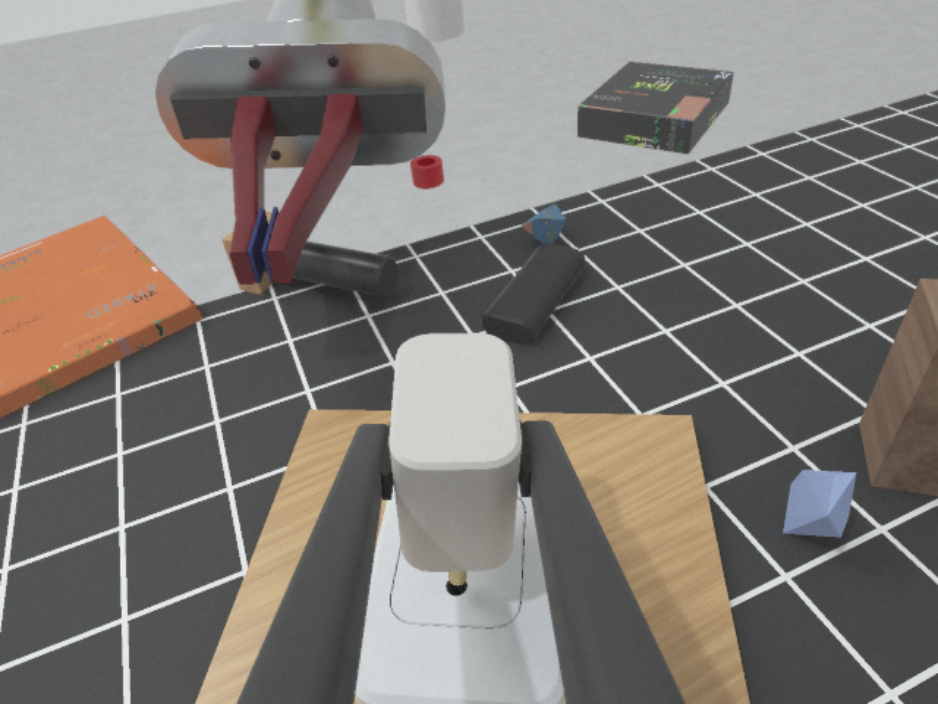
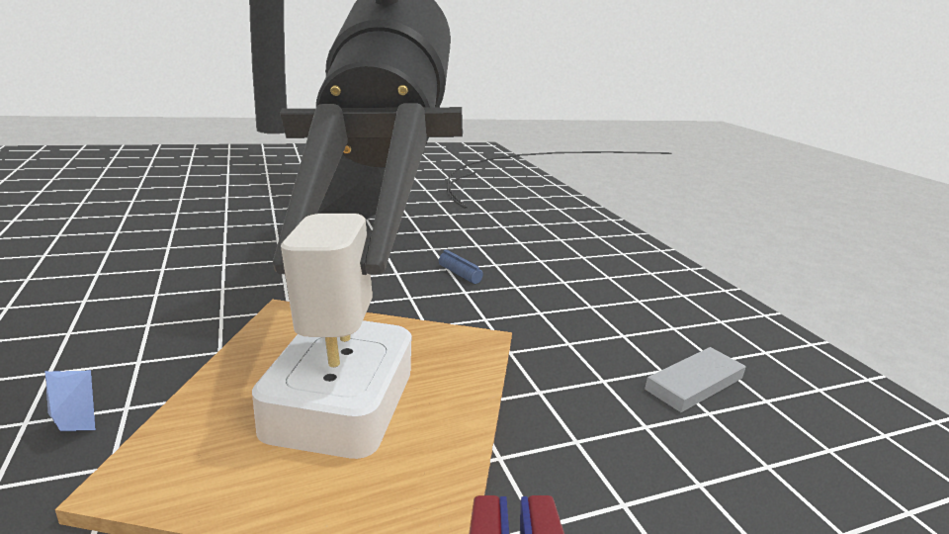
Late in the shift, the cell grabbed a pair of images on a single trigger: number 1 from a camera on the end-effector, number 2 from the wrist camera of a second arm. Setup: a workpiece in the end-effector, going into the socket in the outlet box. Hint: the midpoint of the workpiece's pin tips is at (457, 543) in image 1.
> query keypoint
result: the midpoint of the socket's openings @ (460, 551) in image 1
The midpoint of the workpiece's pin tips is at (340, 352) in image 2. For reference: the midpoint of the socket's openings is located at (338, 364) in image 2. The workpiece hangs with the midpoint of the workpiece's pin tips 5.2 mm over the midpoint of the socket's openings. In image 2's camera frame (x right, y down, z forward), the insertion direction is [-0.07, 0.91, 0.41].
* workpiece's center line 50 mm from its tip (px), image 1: (454, 400)
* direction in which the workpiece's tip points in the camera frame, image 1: [0.00, 0.75, 0.66]
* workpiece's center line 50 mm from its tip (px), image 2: (326, 235)
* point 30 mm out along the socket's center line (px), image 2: (336, 298)
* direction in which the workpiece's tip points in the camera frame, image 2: [0.01, 0.92, 0.40]
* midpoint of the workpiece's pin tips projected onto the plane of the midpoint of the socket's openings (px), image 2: (340, 362)
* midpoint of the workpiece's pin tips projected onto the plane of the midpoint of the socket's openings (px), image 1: (459, 555)
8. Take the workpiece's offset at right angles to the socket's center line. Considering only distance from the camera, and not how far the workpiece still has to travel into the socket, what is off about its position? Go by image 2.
It is too far from the camera
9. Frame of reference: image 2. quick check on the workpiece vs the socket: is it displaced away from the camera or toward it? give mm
away from the camera, 1 mm
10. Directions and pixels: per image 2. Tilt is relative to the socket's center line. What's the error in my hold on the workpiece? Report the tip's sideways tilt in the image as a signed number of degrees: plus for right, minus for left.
5°
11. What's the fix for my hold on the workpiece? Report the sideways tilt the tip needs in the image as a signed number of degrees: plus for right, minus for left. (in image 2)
-5°
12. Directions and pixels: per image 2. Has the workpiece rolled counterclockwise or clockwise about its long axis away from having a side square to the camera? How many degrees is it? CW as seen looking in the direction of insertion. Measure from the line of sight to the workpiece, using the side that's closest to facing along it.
clockwise, 17°
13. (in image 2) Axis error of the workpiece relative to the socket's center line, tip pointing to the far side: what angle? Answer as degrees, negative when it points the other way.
-2
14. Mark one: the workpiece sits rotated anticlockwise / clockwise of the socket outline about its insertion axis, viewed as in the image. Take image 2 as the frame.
anticlockwise
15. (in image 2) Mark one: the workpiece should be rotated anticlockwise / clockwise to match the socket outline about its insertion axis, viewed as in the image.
clockwise
